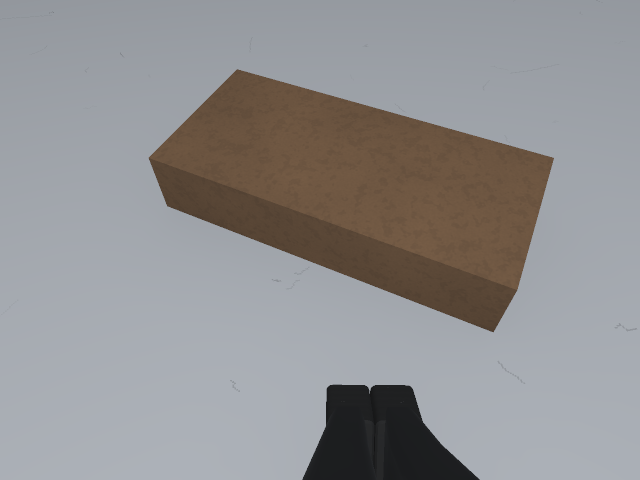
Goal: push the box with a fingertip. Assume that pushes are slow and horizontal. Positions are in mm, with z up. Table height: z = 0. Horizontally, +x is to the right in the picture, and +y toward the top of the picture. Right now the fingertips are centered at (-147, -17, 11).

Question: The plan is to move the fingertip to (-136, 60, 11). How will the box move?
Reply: It slides, and turns counterclockwise by about 25° (seen from above).

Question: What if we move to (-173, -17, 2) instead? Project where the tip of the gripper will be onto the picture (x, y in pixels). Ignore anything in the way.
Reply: (267, 428)

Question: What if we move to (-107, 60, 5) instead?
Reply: (466, 202)
